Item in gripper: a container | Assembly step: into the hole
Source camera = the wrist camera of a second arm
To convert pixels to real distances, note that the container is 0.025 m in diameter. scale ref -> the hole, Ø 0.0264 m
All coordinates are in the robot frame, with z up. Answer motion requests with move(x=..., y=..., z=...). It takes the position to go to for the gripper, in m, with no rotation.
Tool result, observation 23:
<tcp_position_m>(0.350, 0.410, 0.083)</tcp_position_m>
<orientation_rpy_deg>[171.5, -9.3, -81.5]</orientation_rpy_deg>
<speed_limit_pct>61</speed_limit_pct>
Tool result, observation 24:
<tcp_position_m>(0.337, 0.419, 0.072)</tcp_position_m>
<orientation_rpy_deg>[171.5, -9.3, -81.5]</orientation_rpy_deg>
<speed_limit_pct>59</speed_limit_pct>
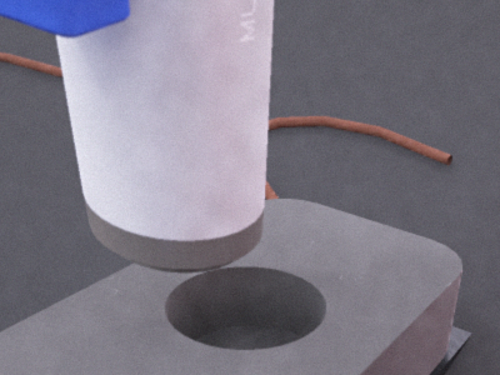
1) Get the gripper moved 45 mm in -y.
move(x=0.337, y=0.374, z=0.072)

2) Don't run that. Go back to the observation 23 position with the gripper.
move(x=0.350, y=0.410, z=0.083)
